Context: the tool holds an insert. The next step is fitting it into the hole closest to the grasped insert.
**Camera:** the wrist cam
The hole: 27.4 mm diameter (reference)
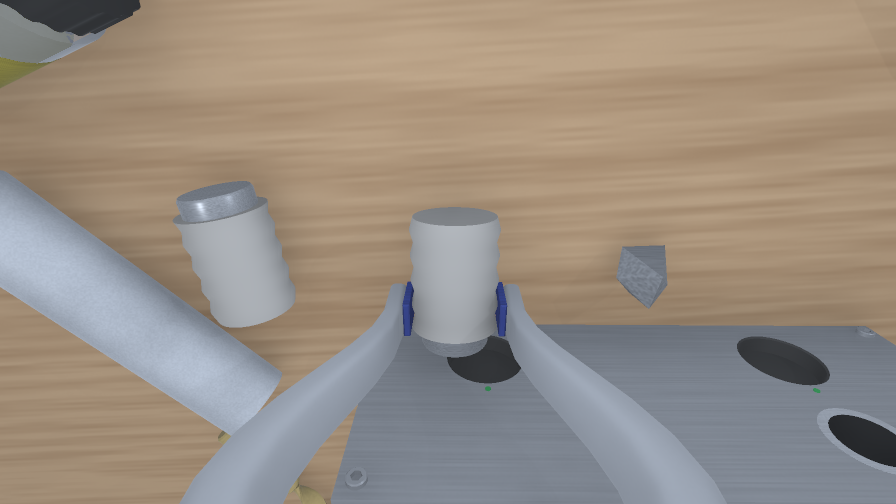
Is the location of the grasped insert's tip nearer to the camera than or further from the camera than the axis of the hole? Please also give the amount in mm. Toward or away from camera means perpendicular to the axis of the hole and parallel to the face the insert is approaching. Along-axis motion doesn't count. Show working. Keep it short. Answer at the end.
Tip at (454, 339), hole at (484, 357)
Gap along the axis ≈ 8.7 mm
Pushed straight in, it lands at (454, 359)
Its miss has a component of 3.1 px nearer to the camera
Scale that way ≈ 1.69 px/mm
Offset = 3.1 / 1.69 = 1.8 mm
Final answer: Nearer, 1.8 mm

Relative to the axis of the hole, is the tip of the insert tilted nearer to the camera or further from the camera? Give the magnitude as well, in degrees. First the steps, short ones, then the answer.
Tip at (454, 339)
30 mm back along its center line: (454, 263)
If it were straight, that would be at (455, 266)
The difference has a component of 3.5 px further from the camera
At about 1.29 px/mm, that's 3.5 / 1.29 = 2.7 mm
Its tail end leans asin(2.7 / 30) = 5° that way, so its tip points nearer to the camera
Final answer: Nearer, 5°
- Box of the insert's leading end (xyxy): [423, 324, 485, 357]
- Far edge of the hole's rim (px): (484, 335)
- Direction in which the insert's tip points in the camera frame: [0.00, 0.95, 0.32]
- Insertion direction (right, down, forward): [0.00, 0.91, 0.40]
